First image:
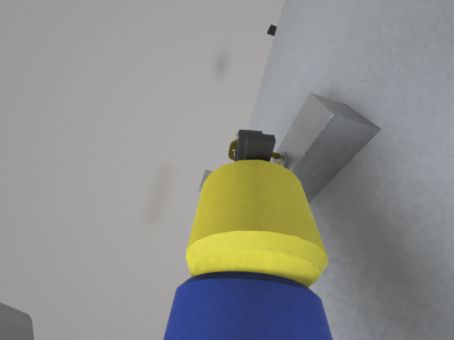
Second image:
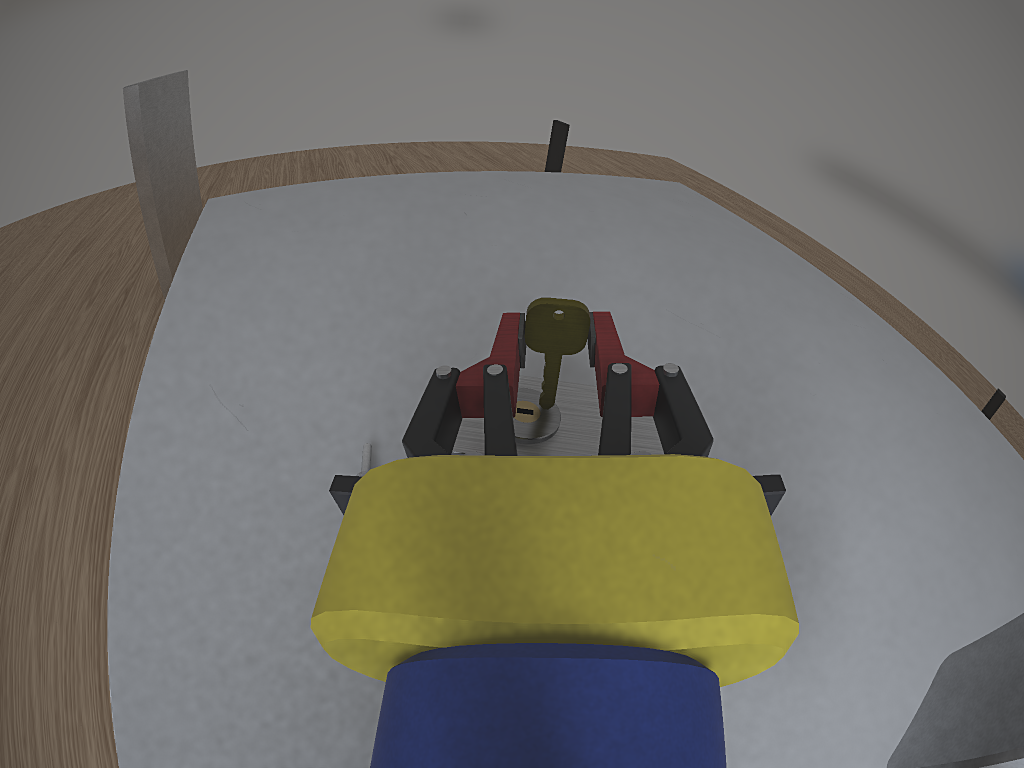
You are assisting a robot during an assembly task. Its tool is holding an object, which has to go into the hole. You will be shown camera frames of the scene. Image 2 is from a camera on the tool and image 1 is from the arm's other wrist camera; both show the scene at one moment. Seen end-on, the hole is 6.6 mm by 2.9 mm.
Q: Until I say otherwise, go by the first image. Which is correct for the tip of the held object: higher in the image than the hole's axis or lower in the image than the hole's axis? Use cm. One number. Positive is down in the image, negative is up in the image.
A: -0.9
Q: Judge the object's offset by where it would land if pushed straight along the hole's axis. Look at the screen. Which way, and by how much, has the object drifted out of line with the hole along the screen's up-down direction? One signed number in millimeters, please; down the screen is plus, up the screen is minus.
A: -9 mm
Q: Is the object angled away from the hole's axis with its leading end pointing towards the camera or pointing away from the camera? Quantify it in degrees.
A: away, 1 degree
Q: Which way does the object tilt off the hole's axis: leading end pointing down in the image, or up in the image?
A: up
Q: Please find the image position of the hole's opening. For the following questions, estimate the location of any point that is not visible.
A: [277, 165]
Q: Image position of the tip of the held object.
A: [280, 156]
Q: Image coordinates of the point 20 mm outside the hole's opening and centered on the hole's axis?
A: [259, 160]
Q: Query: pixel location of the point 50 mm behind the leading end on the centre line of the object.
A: [231, 149]
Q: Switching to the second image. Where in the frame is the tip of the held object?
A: [545, 407]
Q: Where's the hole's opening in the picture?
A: [525, 411]
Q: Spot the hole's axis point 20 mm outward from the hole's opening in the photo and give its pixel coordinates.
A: [533, 372]
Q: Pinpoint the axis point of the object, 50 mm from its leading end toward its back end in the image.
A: [559, 305]
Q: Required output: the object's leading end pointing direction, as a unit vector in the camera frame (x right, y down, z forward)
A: [-0.04, 0.69, 0.72]
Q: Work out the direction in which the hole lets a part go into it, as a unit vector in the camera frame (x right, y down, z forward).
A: [-0.13, 0.74, 0.66]
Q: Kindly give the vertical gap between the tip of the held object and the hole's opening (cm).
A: 0.0 cm
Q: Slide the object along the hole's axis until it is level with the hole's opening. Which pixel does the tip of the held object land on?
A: [545, 407]
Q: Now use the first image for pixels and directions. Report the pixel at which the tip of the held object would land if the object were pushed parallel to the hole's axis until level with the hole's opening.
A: [280, 156]
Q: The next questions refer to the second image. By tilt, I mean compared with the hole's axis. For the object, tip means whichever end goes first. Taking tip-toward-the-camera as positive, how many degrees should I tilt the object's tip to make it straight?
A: 6 degrees
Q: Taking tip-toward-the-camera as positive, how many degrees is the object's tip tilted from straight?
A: -6 degrees
